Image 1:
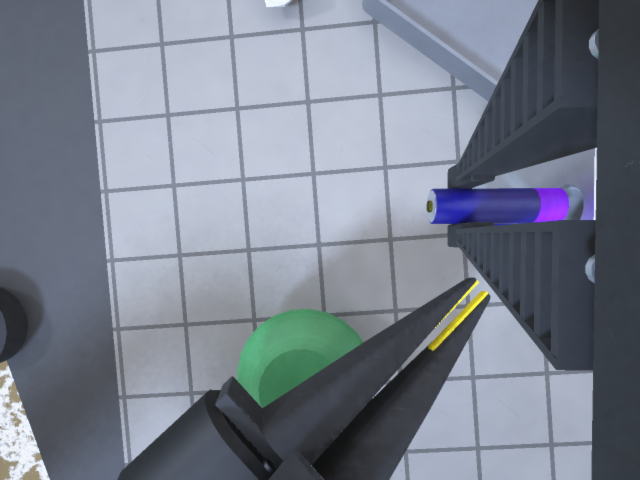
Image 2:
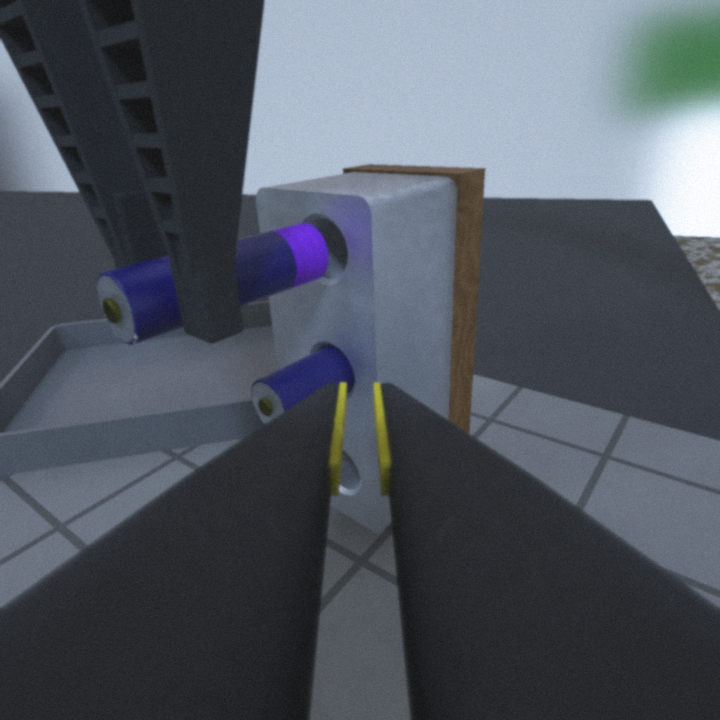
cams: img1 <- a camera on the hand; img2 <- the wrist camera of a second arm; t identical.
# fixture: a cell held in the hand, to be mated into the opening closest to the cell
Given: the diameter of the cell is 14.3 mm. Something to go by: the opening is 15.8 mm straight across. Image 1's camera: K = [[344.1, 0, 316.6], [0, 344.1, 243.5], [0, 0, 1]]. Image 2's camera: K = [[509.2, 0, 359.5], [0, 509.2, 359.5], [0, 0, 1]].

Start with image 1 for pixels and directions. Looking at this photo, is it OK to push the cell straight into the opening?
Yes. It's lined up and straight, so guide it straight in.
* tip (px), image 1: (557, 205)
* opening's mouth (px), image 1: (566, 206)
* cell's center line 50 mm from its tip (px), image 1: (431, 206)
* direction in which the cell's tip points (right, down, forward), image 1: [1.00, 0.00, -0.04]
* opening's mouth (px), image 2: (321, 250)
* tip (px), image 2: (309, 251)
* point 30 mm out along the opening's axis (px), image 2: (224, 280)
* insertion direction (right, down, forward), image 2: [0.66, -0.36, 0.66]
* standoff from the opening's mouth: 3.9 mm
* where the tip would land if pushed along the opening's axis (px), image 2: (320, 248)
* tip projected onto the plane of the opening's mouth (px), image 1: (567, 205)

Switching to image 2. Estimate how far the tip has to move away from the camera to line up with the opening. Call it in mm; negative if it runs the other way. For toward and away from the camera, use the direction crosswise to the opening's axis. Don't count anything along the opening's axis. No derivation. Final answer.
-0.3
